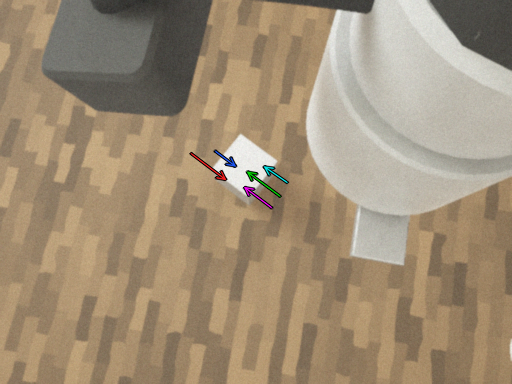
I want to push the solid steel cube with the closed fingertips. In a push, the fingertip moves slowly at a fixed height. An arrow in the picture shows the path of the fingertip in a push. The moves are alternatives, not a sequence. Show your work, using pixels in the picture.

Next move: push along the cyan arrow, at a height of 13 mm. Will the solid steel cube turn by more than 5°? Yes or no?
Center of mass: (245, 171)
Path: (287, 182) to (264, 167)
Looking along the push, its line passes 16 mm right of the center of mass.
Pushing on the right turns it counterclockwise.
Answer: Yes

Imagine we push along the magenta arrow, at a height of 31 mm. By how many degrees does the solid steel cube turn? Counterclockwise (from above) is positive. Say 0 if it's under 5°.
Center of mass: (245, 171)
Path: (271, 207) to (244, 187)
Looking along the push, its line passes 14 mm left of the center of mass.
Pushing on the left turns it clockwise.
Answer: -16
